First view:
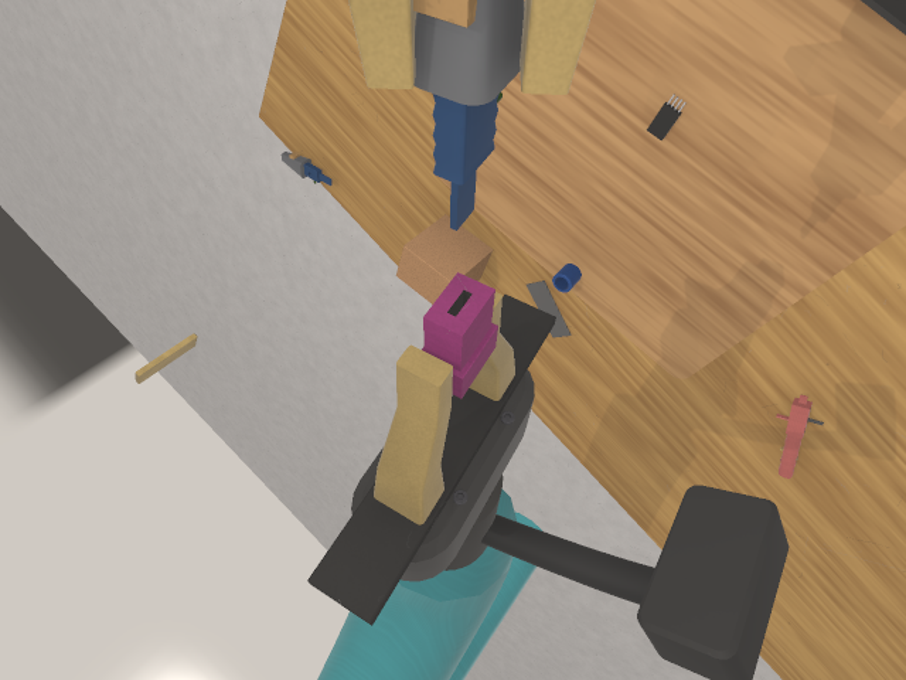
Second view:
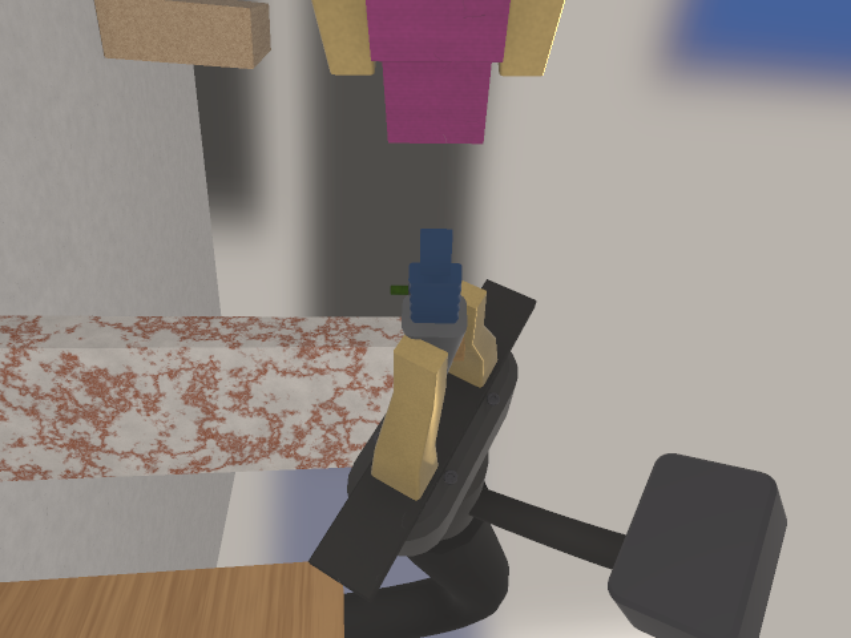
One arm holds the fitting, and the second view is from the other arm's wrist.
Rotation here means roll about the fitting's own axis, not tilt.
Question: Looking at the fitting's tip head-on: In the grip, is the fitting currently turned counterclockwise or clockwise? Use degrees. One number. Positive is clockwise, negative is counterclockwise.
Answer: -28.2
